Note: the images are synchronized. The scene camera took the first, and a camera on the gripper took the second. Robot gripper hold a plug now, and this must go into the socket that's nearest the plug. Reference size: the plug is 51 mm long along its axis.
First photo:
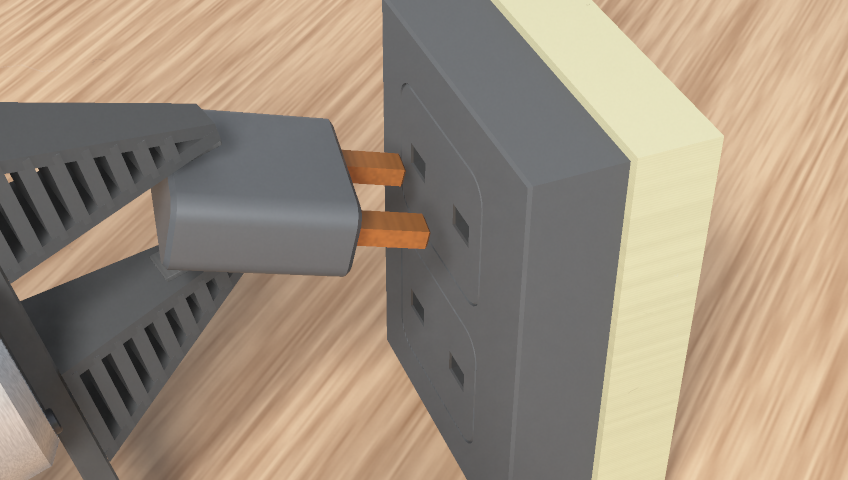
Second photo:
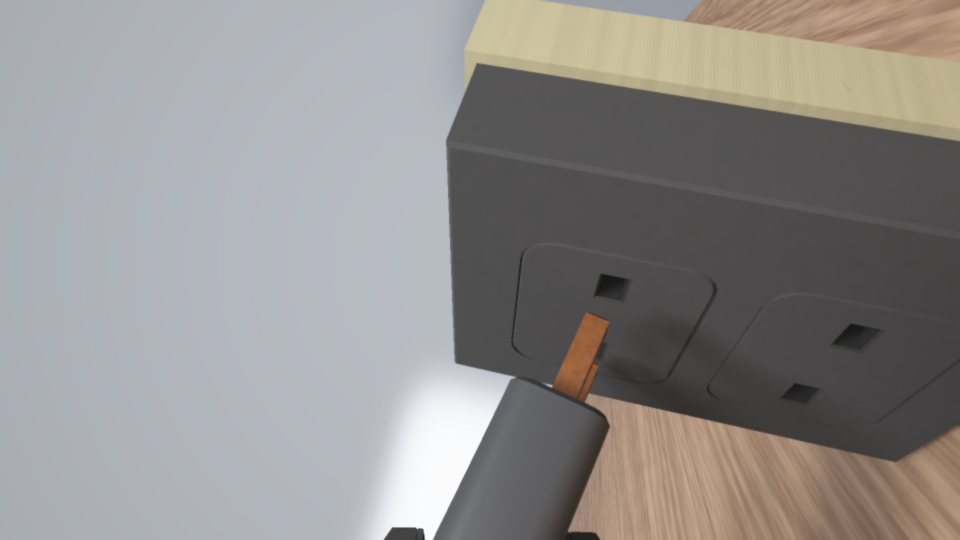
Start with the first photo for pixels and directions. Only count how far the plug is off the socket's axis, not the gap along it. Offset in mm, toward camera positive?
1.6 mm

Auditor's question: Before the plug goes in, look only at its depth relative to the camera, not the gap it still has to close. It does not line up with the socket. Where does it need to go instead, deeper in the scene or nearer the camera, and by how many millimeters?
Deeper in the scene, 1.6 mm

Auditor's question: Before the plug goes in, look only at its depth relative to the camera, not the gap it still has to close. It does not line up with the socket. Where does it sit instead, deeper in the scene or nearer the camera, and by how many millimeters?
Nearer the camera, 1.6 mm

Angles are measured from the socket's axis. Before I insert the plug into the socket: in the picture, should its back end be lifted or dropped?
Dropped
